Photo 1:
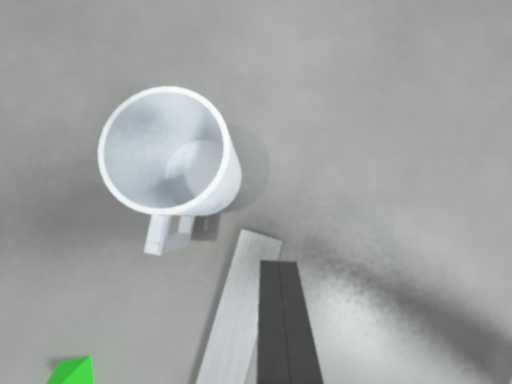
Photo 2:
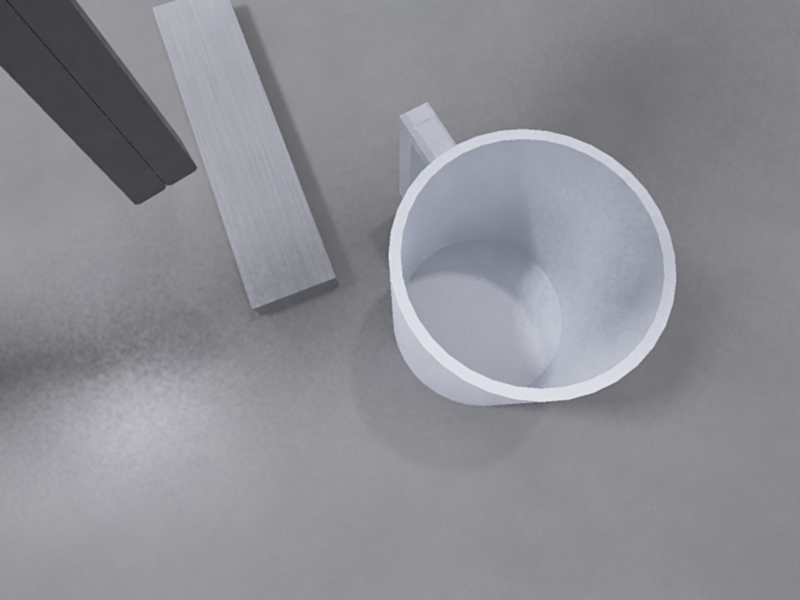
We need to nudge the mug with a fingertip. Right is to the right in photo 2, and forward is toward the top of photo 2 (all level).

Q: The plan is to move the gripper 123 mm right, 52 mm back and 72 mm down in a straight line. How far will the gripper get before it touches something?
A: About 61 mm
